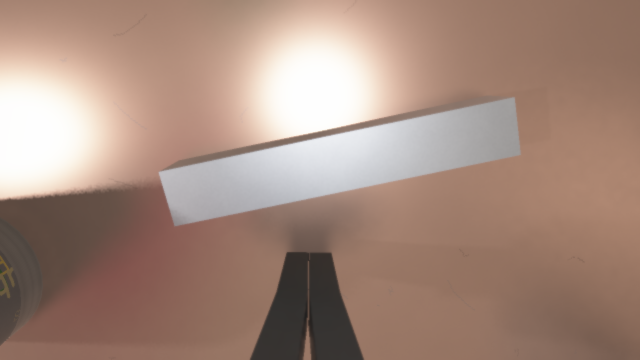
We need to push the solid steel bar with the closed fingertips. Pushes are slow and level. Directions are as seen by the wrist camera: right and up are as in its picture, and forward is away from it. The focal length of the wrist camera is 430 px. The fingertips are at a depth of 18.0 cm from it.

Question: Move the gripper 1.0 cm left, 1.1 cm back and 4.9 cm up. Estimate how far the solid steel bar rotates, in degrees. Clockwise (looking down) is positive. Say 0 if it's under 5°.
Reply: 23
